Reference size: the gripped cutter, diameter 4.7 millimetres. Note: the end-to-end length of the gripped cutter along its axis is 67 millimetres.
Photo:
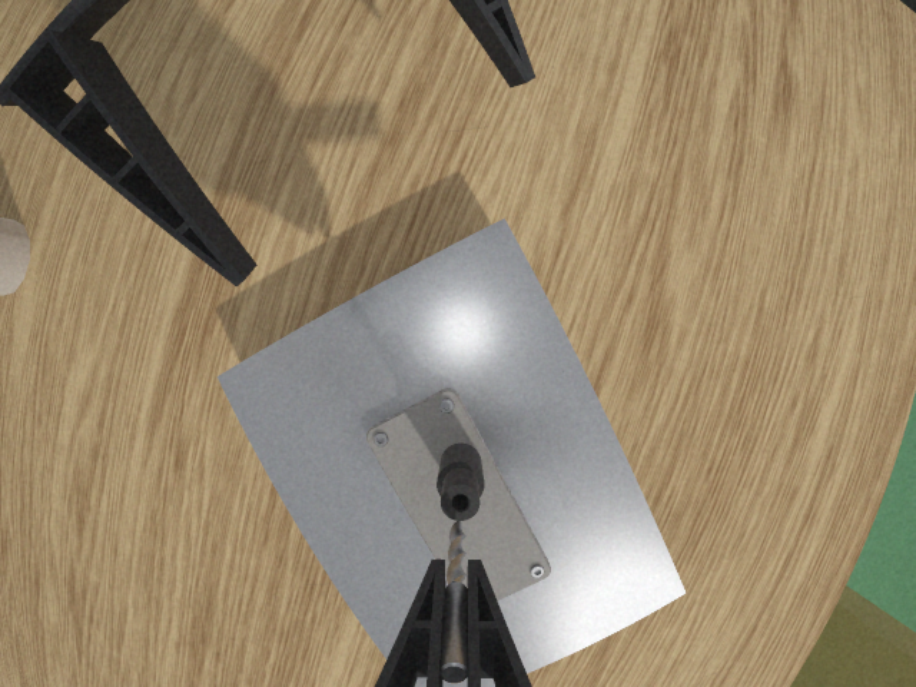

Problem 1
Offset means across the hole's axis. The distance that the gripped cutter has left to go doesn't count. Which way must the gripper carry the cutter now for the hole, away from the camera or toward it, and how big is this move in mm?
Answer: Toward the camera, 6.5 mm.
